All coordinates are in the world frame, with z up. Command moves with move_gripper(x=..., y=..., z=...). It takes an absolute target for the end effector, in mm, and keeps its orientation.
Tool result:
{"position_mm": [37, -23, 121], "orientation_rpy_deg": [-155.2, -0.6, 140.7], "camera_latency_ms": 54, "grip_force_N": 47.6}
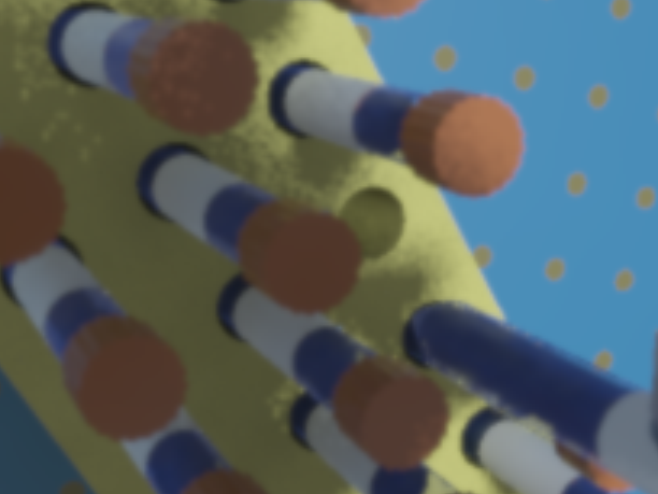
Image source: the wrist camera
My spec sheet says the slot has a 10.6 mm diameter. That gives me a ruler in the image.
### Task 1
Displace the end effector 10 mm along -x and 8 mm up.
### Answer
move_gripper(x=27, y=-23, z=129)
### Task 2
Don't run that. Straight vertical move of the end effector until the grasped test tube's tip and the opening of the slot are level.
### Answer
move_gripper(x=37, y=-23, z=95)
